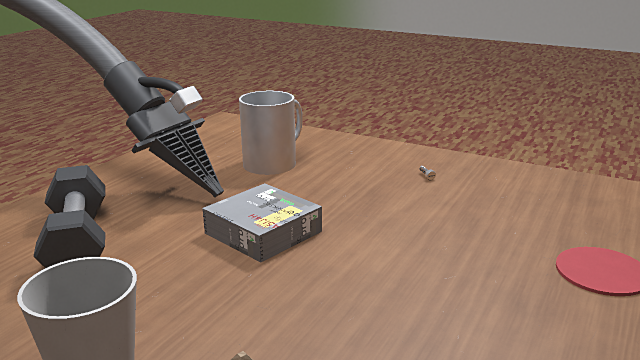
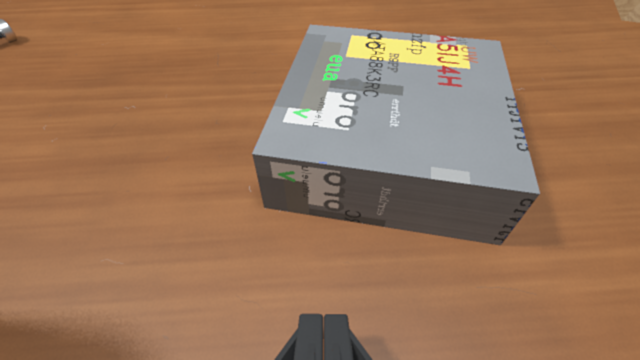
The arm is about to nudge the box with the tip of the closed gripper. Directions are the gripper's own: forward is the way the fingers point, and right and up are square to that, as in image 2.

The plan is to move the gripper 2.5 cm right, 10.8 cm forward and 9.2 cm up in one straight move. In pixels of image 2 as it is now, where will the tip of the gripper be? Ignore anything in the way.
(367, 70)

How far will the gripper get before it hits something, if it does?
About 4.8 cm

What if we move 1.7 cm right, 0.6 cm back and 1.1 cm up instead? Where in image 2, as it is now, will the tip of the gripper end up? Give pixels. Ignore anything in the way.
(383, 302)

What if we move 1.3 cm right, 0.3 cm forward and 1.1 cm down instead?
(364, 353)
